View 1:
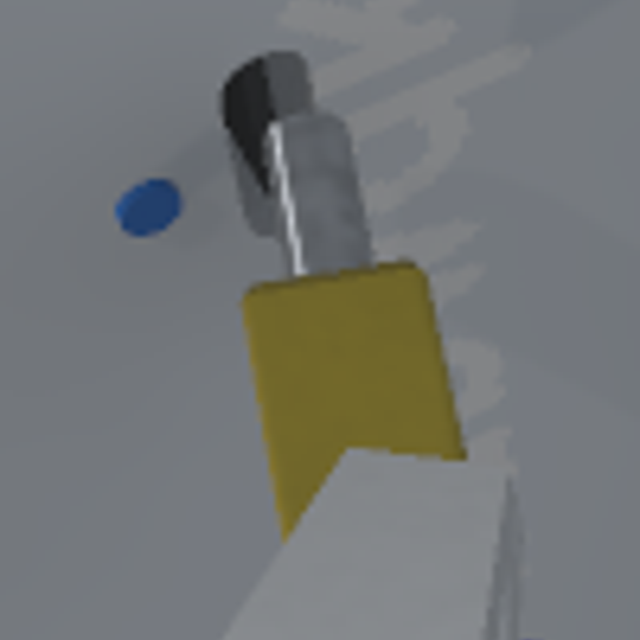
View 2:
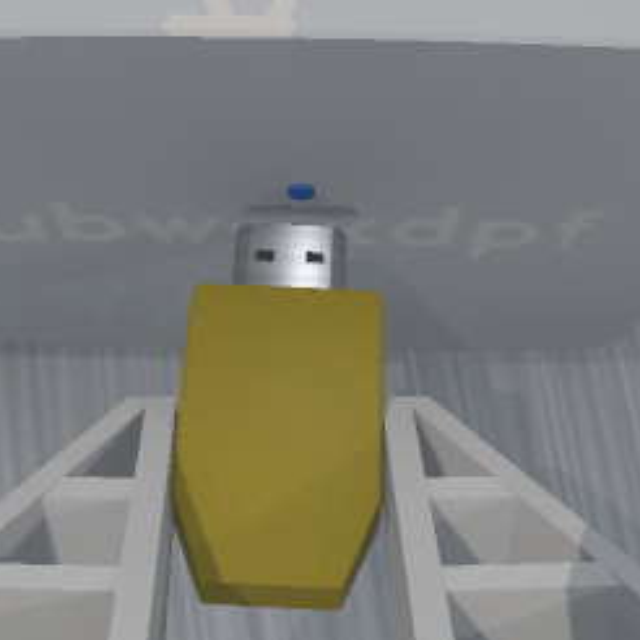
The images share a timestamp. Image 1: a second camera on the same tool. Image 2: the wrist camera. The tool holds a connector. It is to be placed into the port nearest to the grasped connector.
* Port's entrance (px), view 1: (276, 147)
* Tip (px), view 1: (315, 187)
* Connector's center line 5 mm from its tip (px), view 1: (342, 331)
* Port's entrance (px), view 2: (300, 213)
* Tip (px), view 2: (291, 233)
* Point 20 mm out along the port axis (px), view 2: (297, 473)
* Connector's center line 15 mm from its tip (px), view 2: (282, 399)
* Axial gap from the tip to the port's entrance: 1.4 mm
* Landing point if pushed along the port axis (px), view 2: (291, 215)
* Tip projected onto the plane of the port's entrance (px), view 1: (295, 153)

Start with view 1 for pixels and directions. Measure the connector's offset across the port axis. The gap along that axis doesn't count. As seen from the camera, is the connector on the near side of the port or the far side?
far

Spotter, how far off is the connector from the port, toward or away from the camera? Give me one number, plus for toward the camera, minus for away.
-0.7 mm

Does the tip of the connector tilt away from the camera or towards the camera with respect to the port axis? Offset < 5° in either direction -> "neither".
neither

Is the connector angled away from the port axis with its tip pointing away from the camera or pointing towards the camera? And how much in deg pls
2° away

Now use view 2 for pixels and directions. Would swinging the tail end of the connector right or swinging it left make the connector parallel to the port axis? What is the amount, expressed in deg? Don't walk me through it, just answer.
2° right

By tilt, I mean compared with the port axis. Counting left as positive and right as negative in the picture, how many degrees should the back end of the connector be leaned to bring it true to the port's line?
-2°
